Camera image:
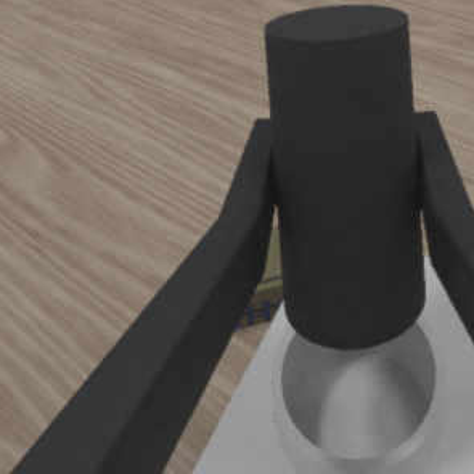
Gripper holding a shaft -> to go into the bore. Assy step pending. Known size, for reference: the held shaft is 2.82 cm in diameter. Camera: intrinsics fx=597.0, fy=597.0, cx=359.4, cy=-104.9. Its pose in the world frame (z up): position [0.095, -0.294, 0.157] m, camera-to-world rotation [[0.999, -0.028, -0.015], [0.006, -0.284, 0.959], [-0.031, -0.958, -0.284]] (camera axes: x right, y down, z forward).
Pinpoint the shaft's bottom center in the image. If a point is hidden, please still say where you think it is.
(355, 293)
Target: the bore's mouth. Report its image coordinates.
(358, 367)
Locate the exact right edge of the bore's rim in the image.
(435, 362)
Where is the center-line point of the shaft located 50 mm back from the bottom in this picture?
(338, 45)
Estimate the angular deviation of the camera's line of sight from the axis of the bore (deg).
35°
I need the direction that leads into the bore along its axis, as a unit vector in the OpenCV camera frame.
[0.03, 0.96, 0.28]
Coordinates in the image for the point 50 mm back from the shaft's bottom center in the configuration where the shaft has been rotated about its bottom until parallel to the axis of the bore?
(345, 74)
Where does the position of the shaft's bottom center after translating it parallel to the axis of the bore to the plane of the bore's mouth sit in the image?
(358, 366)
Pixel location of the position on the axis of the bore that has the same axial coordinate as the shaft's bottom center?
(355, 294)
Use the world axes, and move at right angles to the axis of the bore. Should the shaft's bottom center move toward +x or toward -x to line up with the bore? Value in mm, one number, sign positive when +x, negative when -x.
0
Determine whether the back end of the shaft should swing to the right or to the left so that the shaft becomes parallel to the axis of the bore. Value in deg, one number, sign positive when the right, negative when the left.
1
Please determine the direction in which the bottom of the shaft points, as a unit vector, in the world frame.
[0.04, -0.25, -0.97]
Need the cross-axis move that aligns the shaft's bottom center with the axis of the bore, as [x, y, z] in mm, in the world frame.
[0.1, -0.1, 0.0]
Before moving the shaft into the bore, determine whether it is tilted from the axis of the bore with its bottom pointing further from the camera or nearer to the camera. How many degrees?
nearer, 15°
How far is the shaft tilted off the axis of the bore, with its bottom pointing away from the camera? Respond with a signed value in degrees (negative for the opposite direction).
-15
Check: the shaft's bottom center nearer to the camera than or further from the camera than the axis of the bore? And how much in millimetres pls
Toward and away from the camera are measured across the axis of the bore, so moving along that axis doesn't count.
0 mm
